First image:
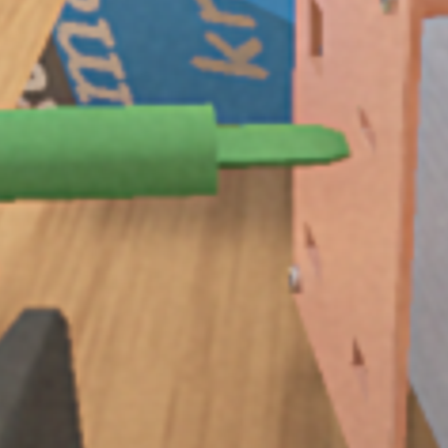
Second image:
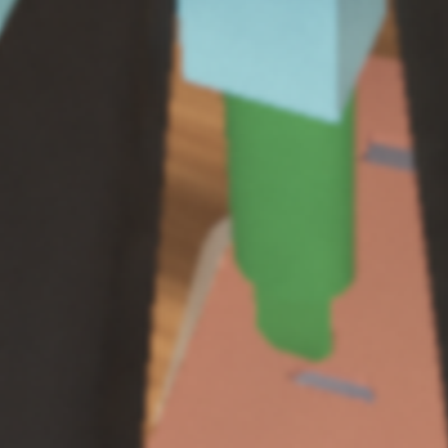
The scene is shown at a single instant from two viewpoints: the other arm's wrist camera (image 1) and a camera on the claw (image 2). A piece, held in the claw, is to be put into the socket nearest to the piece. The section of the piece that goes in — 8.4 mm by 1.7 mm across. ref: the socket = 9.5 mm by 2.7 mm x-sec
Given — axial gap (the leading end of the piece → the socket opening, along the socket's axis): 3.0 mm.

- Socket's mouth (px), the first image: [367, 131]
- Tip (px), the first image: [347, 146]
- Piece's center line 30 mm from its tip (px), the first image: [70, 153]
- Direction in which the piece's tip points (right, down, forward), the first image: [0.99, -0.03, 0.16]
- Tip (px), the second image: [296, 352]
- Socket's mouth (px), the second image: [334, 379]
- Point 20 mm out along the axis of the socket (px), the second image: [327, 249]
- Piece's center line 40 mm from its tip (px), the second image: [288, 80]
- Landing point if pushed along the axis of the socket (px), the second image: [298, 370]
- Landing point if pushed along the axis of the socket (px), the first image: [374, 144]
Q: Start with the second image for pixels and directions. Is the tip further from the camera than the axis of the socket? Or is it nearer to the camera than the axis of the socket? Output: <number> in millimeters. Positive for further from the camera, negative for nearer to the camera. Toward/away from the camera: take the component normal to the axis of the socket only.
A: 1.2
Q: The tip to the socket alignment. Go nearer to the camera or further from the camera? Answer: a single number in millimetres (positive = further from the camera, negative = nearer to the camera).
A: -1.2
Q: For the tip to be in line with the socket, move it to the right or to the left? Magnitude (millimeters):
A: Right, 3.7 mm
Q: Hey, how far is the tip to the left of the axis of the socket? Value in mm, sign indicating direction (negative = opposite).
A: 3.7
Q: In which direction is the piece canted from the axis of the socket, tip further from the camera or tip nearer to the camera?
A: Further
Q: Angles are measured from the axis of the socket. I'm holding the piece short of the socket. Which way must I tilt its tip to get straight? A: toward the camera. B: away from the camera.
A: A
